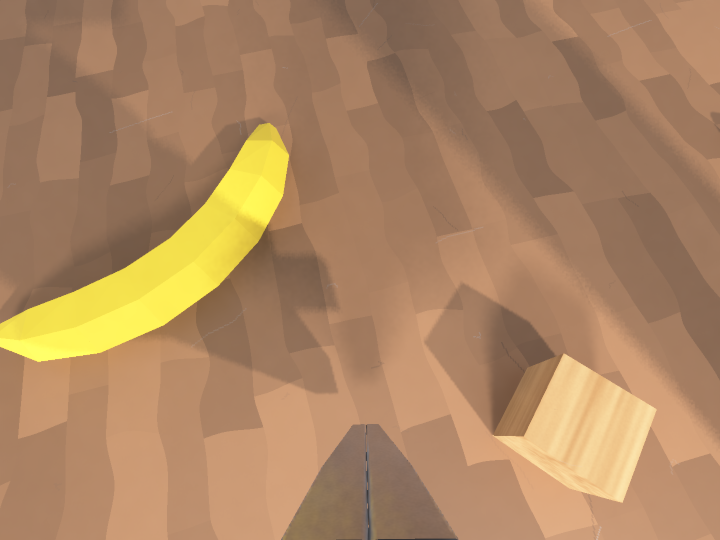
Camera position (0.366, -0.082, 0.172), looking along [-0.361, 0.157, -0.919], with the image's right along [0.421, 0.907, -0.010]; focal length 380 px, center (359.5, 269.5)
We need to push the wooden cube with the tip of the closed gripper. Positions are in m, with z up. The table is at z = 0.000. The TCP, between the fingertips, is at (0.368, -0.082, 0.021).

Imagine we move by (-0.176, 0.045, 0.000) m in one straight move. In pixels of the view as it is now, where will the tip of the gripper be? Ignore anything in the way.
(303, 80)

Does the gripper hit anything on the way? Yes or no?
No
